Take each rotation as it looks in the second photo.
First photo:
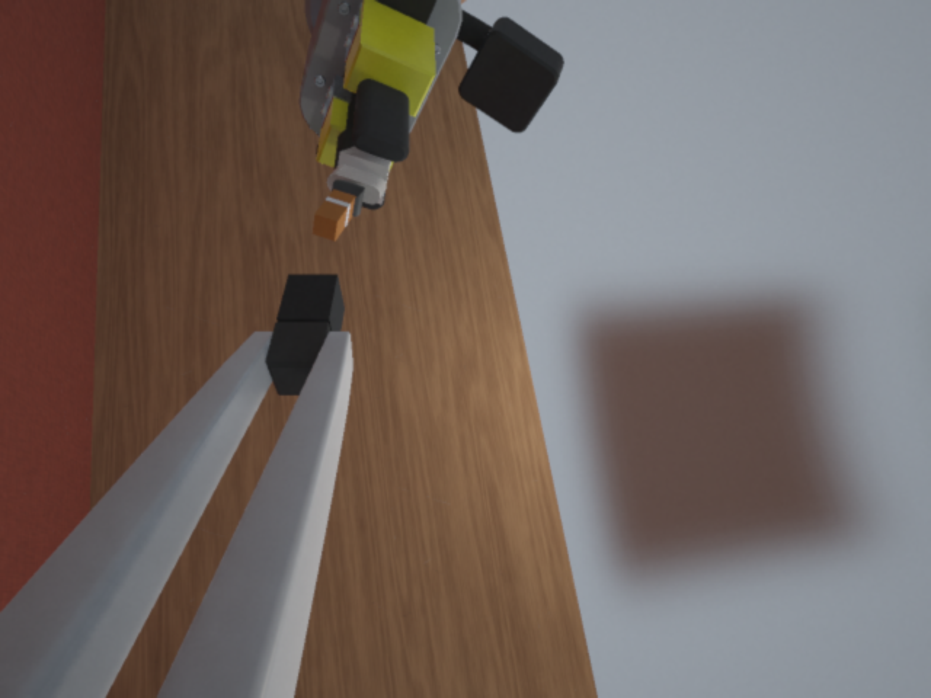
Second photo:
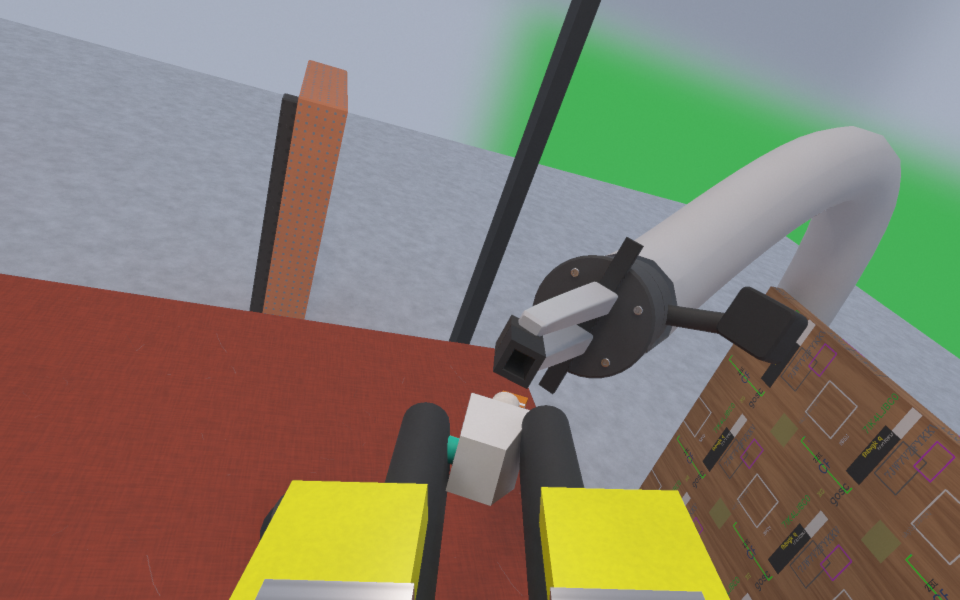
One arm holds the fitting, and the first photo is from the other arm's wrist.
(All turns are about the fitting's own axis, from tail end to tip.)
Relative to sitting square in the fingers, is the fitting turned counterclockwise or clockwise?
Clockwise
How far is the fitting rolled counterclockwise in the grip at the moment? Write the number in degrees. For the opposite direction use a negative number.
-13.9
